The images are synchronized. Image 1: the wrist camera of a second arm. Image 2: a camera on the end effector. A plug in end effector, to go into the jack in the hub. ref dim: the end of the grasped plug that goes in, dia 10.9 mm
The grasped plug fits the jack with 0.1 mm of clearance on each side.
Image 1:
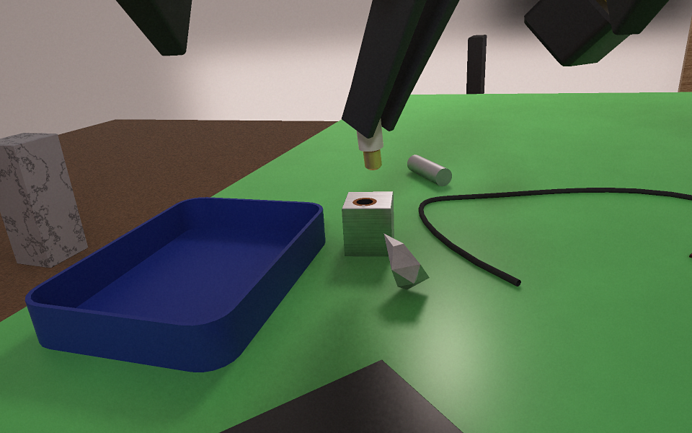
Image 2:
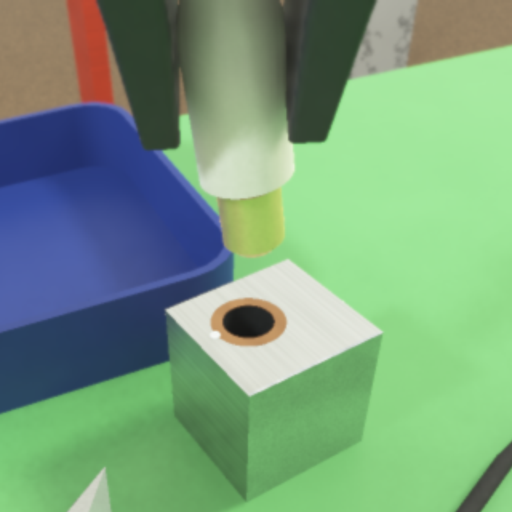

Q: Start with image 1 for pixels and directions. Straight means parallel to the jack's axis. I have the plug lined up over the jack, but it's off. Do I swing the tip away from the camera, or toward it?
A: Toward the camera.
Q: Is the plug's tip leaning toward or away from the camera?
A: It's leaning away from the camera.
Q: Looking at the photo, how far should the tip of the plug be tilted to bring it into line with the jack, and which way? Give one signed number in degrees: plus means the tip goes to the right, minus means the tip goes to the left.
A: -4°
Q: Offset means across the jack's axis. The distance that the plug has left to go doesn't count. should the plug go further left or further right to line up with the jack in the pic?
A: further left
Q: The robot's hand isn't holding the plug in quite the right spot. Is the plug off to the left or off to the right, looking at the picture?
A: It's off to the right.
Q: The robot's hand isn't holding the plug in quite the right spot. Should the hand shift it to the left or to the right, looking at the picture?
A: It should shift it to the left.
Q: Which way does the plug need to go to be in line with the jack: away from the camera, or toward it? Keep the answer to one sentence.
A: It needs to go away from the camera.
